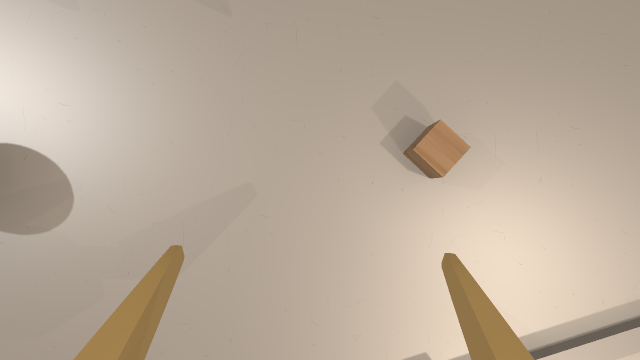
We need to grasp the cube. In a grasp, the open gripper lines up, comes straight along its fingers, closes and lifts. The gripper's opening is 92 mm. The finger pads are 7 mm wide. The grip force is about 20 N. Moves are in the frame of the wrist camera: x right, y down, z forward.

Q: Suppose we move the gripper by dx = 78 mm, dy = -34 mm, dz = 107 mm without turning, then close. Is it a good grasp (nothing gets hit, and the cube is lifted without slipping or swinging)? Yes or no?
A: No

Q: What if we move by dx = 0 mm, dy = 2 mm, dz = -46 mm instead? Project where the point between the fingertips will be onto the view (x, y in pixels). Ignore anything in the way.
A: (309, 306)

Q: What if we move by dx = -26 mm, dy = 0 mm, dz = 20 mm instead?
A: (251, 244)

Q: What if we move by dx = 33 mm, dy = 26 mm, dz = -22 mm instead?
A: (424, 359)

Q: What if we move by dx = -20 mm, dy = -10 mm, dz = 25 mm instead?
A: (267, 218)

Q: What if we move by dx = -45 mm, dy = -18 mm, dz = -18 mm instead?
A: (164, 206)

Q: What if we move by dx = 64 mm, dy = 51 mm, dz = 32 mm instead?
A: (457, 352)

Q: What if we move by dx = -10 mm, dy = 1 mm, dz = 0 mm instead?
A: (285, 257)

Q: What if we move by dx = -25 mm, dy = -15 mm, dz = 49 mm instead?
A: (264, 201)
